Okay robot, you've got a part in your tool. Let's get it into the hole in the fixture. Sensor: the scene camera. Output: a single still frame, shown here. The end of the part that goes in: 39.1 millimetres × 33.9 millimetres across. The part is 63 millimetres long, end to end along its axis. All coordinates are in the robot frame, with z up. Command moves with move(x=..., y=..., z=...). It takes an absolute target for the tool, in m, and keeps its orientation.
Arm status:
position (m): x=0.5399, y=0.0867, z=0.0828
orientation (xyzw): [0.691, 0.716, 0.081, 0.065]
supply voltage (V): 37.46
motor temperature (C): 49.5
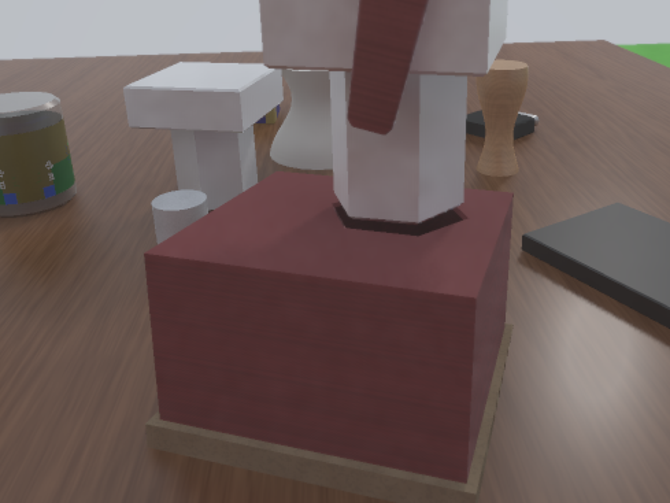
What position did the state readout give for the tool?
x=0.5399, y=0.0867, z=0.0828
